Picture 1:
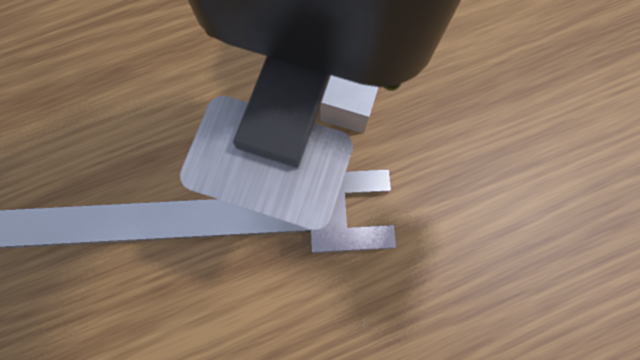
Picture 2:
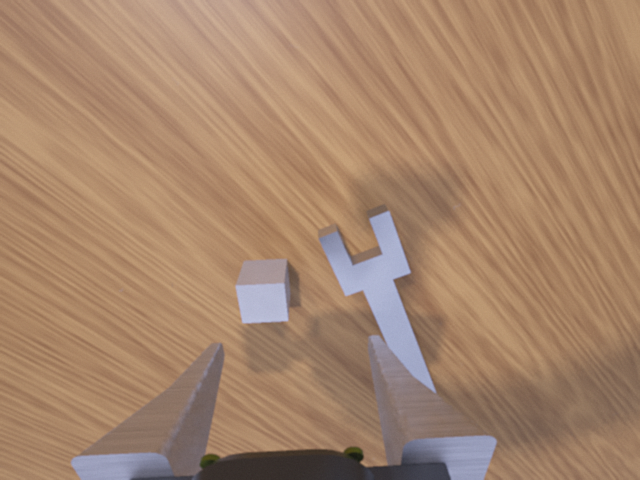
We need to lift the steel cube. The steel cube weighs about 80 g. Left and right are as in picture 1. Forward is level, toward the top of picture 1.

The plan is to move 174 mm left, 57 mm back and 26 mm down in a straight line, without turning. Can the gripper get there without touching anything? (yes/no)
yes
